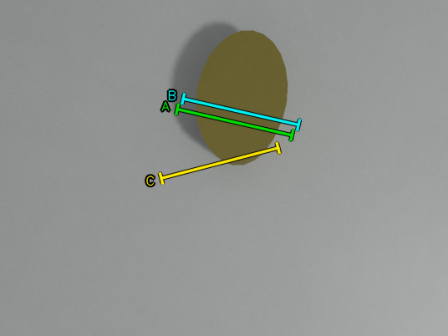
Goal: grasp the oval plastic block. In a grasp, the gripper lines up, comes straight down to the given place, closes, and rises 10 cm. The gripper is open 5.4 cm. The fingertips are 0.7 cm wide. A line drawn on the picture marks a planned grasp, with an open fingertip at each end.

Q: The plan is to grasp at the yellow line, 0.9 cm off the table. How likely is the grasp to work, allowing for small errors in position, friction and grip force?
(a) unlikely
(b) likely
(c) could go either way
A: a
